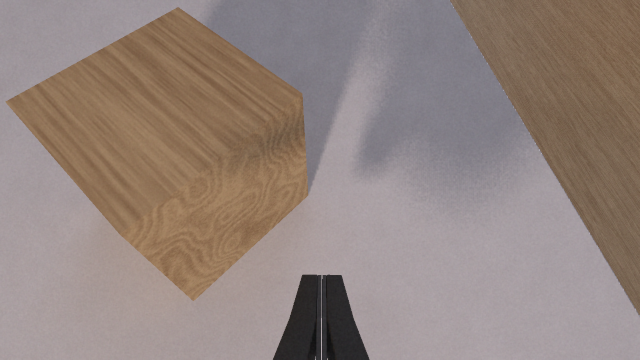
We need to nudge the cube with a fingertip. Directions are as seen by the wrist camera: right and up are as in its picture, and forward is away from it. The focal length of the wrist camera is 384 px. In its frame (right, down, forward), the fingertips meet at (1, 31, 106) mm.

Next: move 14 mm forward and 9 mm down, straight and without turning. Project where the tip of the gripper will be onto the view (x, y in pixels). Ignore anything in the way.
(321, 305)

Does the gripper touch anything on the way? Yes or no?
No

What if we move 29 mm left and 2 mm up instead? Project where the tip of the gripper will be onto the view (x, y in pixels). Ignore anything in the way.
(218, 284)

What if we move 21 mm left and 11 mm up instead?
(245, 252)

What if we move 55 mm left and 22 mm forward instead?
(156, 271)
